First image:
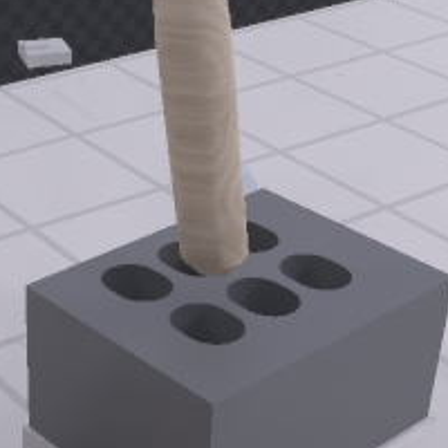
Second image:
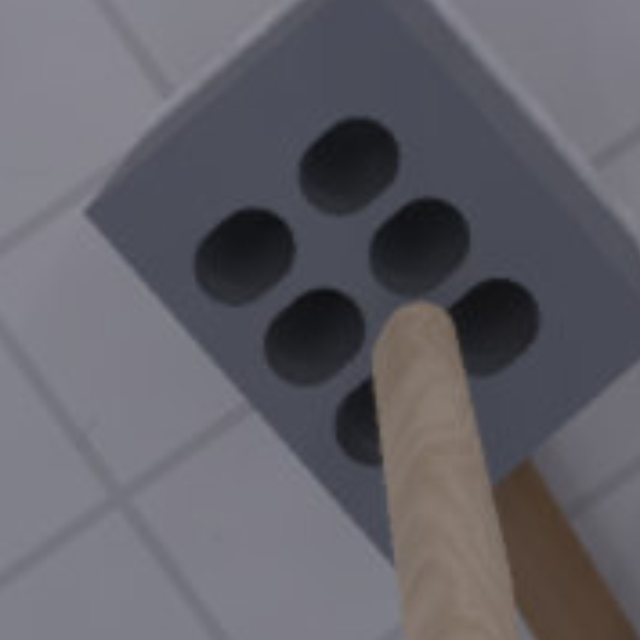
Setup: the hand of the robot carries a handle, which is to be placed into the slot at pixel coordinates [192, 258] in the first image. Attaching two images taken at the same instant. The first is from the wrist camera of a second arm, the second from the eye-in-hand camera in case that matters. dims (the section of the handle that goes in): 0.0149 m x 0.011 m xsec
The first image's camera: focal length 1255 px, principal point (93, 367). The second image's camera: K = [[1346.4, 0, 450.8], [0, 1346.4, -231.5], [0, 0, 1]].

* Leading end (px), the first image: (215, 266)
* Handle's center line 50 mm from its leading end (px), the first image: (195, 58)
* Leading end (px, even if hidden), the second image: (410, 331)
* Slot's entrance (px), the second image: (314, 337)
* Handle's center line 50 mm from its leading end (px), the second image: (451, 569)
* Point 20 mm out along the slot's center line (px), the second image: (301, 397)
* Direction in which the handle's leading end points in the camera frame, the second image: [-0.13, -0.16, 0.98]
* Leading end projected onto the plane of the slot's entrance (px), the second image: (411, 314)
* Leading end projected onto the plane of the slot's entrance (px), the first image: (213, 293)
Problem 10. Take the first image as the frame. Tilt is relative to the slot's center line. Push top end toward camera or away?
away
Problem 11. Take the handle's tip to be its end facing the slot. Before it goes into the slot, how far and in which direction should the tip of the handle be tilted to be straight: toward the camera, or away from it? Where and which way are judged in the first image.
8° toward the camera
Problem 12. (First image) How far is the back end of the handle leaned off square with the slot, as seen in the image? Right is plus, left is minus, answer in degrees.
-8°
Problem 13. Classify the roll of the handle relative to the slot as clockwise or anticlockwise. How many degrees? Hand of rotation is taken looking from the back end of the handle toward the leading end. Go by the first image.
Anticlockwise, 24 degrees
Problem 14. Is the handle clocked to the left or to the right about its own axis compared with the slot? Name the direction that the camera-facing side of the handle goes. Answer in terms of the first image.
Right
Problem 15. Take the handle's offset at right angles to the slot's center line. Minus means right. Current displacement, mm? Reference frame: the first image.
-5.2 mm
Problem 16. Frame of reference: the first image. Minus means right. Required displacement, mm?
5.2 mm
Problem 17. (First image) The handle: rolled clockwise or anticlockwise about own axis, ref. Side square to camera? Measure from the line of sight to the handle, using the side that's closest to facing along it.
Clockwise
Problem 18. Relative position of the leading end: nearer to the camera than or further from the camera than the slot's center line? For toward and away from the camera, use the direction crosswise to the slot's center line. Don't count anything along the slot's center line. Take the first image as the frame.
Nearer
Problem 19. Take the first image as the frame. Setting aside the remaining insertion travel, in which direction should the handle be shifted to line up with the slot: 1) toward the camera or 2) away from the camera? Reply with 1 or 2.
2
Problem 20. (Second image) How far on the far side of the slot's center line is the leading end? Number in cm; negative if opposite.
-0.59
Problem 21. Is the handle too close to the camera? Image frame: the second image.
Yes.
